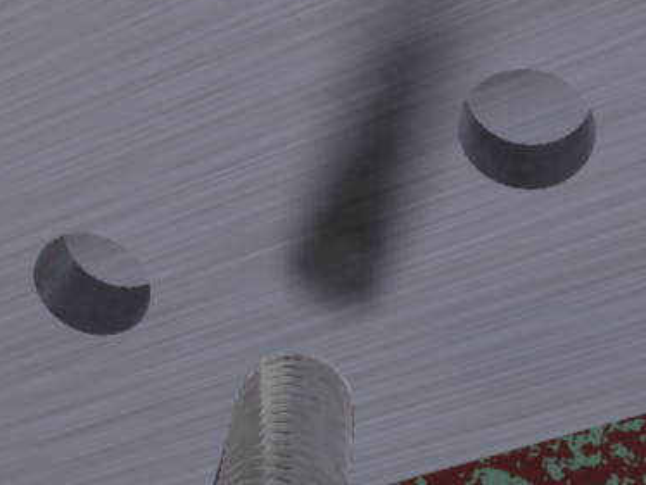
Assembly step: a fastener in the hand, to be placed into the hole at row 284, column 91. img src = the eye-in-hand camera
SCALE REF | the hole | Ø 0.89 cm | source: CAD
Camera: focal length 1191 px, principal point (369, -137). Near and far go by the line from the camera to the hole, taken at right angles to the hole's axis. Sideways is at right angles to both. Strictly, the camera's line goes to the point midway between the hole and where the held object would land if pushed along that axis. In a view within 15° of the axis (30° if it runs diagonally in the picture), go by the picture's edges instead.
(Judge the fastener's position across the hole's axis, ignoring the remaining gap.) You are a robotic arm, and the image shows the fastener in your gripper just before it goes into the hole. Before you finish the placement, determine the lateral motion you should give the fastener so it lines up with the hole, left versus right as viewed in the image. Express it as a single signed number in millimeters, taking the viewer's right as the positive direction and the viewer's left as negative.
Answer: -16 mm
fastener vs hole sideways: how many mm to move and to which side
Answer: 16 mm, left
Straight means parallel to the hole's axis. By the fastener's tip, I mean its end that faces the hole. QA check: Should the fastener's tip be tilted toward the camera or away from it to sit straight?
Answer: The tip should be tilted 20.3° toward the camera.
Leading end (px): (296, 406)
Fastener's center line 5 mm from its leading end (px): (290, 443)
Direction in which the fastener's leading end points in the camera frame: [0.02, 0.00, 1.00]
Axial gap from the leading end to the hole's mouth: 6 mm
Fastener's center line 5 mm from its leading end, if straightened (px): (279, 466)
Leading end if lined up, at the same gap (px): (56, 346)
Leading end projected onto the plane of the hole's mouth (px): (315, 339)
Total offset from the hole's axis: 17 mm
